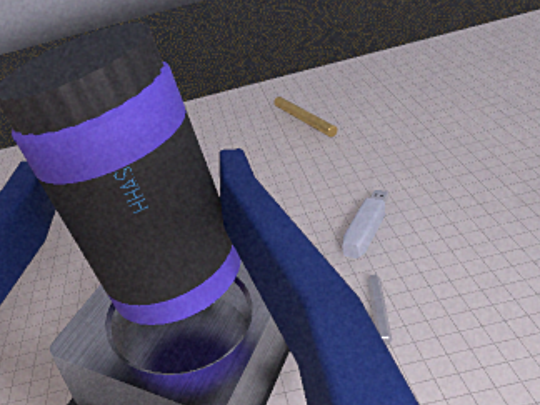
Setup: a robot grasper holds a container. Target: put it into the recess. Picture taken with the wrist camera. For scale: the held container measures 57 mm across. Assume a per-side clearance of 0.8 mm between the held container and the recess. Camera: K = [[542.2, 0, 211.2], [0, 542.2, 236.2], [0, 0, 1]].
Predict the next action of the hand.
Swing the container's tail end 11° to the right and 7° nearer to the camera, pivoting on its leading end. Move the container 2.7 mm to the left and 8.8 mm nearer to the camera. Then guide it straight in.

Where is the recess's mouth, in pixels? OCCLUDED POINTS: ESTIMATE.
(178, 311)

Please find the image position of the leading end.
(177, 276)

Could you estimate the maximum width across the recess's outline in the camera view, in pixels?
139

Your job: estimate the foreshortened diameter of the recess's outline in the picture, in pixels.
104

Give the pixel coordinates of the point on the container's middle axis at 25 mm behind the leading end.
(155, 231)

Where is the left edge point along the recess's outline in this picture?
(110, 327)

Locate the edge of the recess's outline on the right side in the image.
(245, 296)

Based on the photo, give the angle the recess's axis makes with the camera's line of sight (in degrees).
42

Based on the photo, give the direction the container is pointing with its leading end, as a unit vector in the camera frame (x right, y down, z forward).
[0.32, 0.77, 0.56]

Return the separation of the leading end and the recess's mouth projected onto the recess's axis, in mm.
11.8

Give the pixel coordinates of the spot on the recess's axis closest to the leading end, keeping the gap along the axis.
(174, 292)

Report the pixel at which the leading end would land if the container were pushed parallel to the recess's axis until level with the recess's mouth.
(181, 295)
